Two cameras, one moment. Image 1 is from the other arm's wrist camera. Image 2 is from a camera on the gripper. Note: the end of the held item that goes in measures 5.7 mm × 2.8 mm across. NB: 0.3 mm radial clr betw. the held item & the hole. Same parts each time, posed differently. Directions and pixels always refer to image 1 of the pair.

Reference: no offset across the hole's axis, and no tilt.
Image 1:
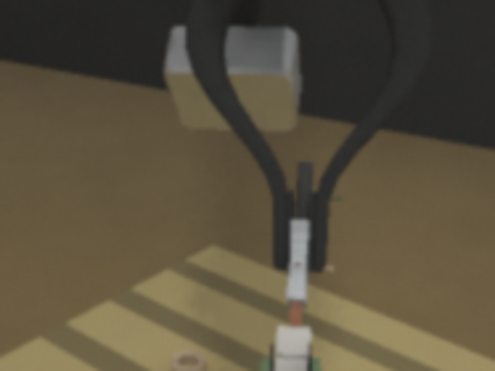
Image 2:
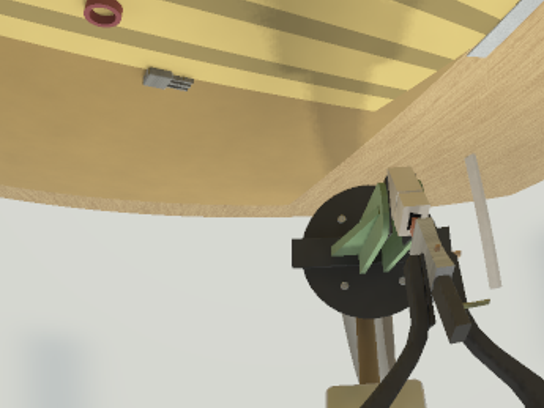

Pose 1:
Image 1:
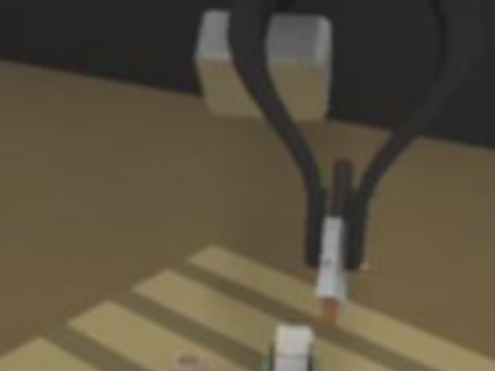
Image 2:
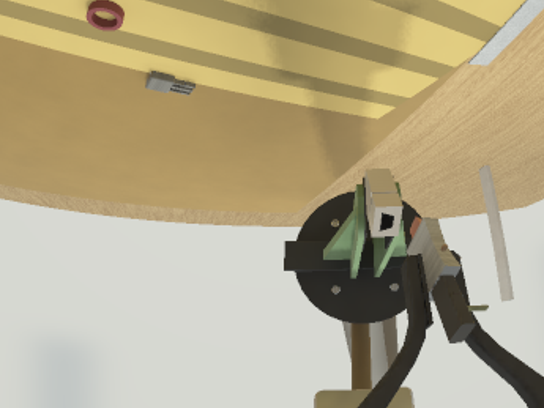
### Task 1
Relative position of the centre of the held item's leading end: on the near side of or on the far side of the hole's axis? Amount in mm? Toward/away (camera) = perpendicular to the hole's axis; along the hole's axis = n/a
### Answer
far side, 0.2 mm
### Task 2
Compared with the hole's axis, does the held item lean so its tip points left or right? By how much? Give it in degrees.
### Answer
left, 2 deg
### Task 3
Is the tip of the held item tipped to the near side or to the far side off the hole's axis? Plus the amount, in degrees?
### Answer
far side, 1 deg
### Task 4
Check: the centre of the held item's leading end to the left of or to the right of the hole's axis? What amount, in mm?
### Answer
right, 8.7 mm
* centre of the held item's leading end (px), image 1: [328, 324]
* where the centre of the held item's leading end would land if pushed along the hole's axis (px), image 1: [327, 332]

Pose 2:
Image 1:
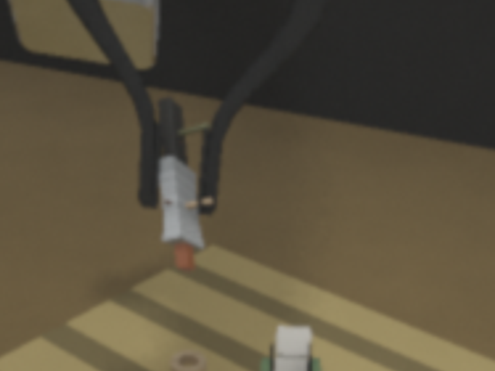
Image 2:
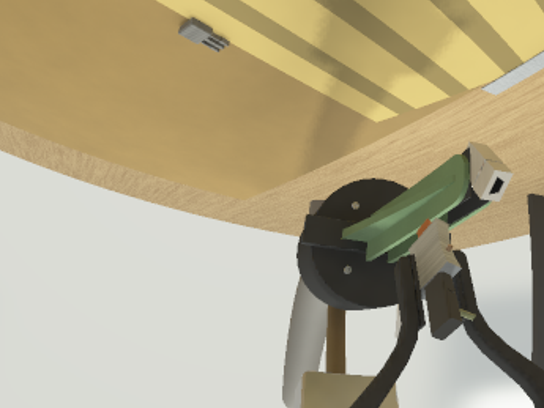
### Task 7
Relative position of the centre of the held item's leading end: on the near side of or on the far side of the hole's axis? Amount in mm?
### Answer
near side, 6.5 mm
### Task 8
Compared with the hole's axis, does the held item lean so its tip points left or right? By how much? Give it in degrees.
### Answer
right, 10 deg
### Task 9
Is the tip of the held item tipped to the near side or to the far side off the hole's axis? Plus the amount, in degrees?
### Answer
near side, 2 deg
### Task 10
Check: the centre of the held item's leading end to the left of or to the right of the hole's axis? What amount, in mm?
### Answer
left, 29.3 mm
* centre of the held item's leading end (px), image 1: [187, 269]
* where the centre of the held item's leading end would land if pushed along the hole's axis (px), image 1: [183, 317]

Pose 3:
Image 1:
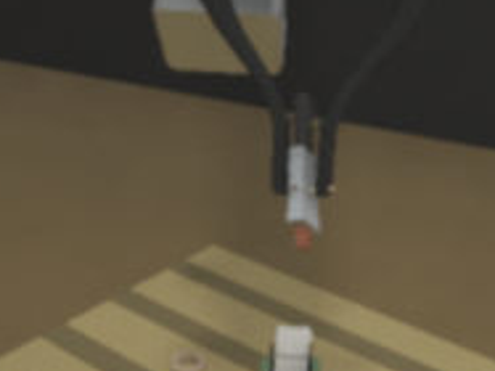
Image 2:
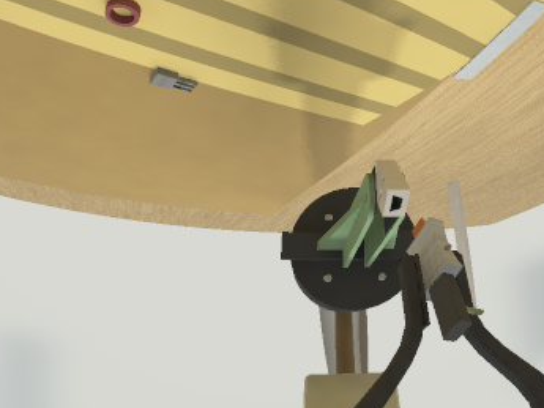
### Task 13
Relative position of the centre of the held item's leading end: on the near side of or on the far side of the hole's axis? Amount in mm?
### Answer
far side, 8.3 mm
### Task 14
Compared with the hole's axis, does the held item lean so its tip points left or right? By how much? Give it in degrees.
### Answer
right, 4 deg
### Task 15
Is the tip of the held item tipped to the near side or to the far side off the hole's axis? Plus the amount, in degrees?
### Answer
0 deg
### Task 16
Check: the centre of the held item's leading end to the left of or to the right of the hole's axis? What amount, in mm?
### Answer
right, 0.8 mm
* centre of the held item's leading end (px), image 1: [303, 248]
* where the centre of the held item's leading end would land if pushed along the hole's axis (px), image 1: [298, 334]
